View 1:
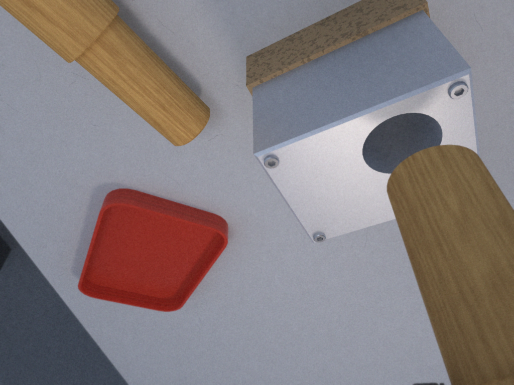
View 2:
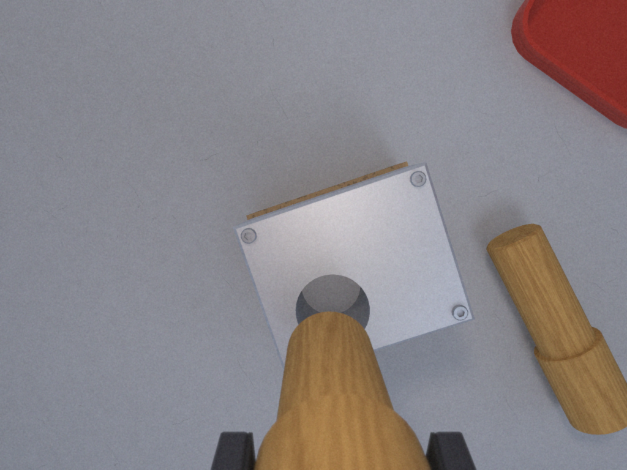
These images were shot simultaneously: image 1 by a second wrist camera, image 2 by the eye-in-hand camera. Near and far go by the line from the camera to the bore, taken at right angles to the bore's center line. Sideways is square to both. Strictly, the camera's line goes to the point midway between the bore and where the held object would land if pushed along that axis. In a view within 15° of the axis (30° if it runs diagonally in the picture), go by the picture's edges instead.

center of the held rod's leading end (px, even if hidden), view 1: (432, 178)
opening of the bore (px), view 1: (401, 145)
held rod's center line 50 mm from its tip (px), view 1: (498, 318)
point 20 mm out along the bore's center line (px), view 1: (417, 180)
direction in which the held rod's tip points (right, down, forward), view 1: [0.01, -0.70, 0.71]
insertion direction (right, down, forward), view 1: [-0.02, -0.72, 0.69]
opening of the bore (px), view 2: (332, 311)
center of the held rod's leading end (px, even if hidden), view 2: (329, 351)
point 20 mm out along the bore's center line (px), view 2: (333, 325)
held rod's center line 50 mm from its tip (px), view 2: (336, 427)
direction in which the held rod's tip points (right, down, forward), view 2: [0.00, -0.13, 0.99]
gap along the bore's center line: 27 mm
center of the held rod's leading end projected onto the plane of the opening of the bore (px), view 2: (328, 328)
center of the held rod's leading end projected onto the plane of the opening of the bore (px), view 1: (408, 129)
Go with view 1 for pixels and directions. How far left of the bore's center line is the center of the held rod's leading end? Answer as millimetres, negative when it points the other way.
-5
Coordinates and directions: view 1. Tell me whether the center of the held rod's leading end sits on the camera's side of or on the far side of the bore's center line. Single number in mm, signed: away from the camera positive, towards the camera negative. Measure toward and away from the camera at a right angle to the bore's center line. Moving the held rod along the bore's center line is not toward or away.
-6
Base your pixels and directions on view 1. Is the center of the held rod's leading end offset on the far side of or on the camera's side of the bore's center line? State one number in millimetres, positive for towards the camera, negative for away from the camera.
6
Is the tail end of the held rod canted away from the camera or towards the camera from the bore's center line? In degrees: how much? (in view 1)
towards, 2°
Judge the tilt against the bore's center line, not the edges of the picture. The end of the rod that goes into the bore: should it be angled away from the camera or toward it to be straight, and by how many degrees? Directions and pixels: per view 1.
Toward the camera, 2°
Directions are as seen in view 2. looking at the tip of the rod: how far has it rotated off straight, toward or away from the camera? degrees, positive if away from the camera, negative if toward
-2°
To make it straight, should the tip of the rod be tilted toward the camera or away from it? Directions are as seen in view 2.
The tip should be tilted 2° away from the camera.
